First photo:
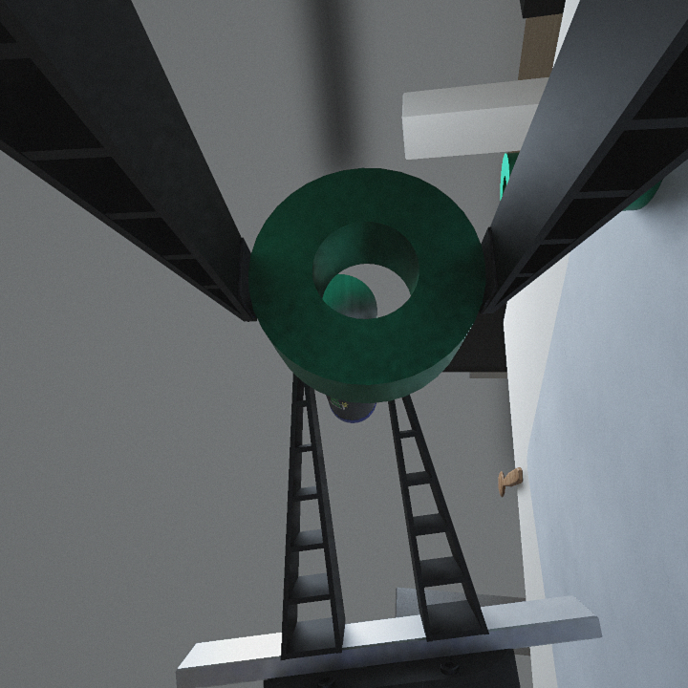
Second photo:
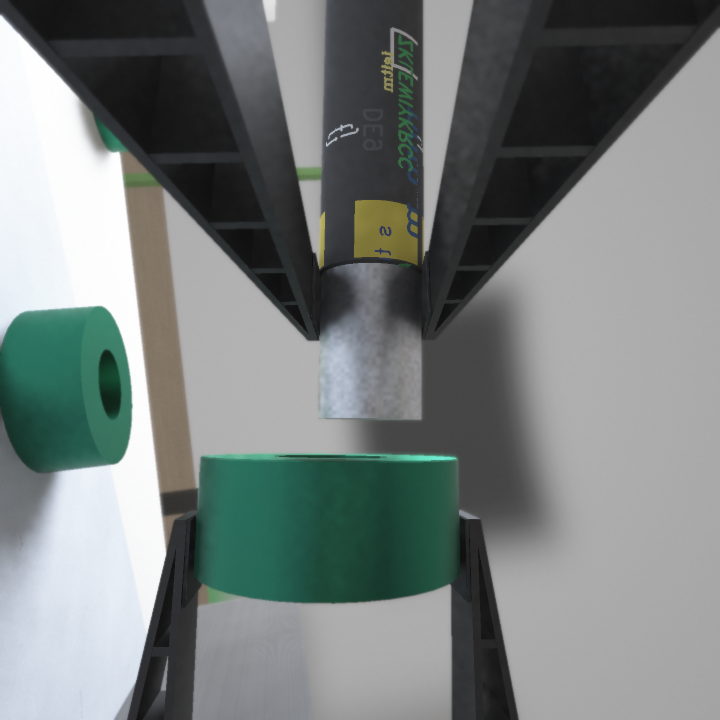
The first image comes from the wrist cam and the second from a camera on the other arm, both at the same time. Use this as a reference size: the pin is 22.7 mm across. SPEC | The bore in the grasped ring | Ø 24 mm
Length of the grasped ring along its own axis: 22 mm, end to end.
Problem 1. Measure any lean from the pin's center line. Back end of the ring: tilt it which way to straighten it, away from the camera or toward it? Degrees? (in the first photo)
Away from the camera, 2°

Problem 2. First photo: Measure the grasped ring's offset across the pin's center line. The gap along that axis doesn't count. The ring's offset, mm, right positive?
8 mm

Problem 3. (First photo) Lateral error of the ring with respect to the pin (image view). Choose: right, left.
Right

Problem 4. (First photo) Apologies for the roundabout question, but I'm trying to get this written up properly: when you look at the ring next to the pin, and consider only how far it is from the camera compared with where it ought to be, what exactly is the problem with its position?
It's too close to the camera
